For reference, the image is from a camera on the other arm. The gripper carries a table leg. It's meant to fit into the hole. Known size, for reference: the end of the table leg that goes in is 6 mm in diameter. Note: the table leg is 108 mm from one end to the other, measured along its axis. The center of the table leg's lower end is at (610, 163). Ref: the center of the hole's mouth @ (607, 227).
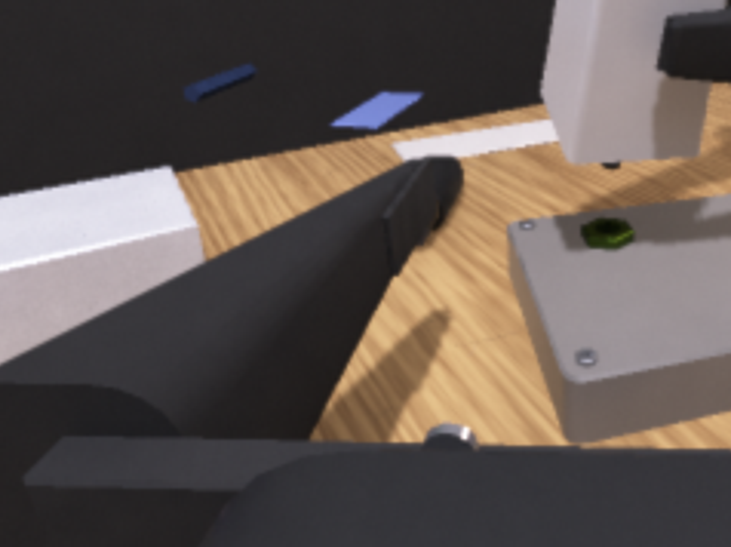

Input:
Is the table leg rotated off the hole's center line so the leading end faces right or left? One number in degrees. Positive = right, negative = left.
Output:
-8

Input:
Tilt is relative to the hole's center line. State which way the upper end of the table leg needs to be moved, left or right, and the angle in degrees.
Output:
Left, 8 degrees

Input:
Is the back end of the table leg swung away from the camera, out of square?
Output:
No

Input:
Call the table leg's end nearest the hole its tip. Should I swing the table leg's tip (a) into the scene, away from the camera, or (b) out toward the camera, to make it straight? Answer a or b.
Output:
b
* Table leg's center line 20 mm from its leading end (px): (621, 99)
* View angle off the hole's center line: 64°
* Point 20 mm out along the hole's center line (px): (608, 158)
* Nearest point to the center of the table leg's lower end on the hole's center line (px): (608, 166)
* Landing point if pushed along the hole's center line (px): (609, 225)
